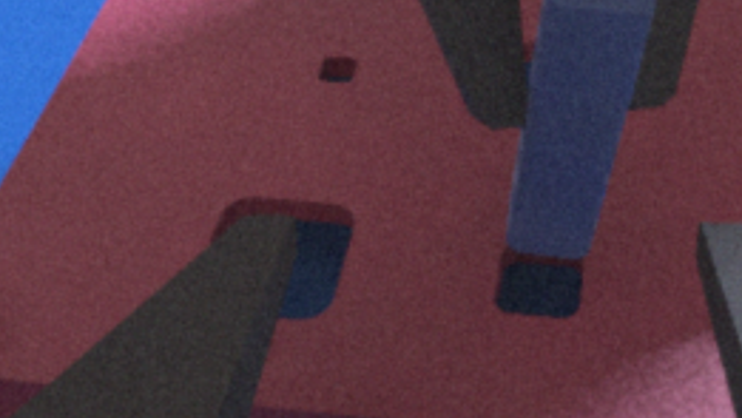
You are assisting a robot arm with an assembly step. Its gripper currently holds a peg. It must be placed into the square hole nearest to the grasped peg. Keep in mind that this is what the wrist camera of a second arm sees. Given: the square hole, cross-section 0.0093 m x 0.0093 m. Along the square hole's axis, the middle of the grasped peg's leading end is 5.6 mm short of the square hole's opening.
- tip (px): (549, 222)
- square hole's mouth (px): (539, 279)
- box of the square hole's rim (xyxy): [491, 241, 586, 320]
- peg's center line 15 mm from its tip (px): (569, 128)
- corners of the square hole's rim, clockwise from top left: (503, 241), (586, 248), (578, 320), (491, 312)
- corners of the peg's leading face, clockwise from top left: (510, 184), (592, 194), (590, 261), (504, 251)
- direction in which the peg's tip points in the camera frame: [-0.11, 0.67, 0.74]
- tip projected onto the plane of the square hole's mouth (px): (549, 253)
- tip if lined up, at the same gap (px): (539, 249)
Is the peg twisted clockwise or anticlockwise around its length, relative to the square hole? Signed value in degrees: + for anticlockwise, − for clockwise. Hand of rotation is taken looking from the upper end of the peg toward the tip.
+3
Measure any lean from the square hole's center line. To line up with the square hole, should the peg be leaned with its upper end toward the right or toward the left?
Its upper end should be leaned toward the left.
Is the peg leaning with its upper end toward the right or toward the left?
Its upper end is leaning toward the right.
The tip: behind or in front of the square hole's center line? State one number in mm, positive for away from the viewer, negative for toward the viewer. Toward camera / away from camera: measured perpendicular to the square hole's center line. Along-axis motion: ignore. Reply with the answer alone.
+3.5
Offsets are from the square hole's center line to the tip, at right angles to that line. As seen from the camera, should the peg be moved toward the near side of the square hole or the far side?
near
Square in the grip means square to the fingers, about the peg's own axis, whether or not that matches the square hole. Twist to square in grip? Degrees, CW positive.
-20°
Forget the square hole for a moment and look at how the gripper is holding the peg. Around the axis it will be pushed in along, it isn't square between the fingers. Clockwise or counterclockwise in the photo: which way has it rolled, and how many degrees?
clockwise, 20 degrees
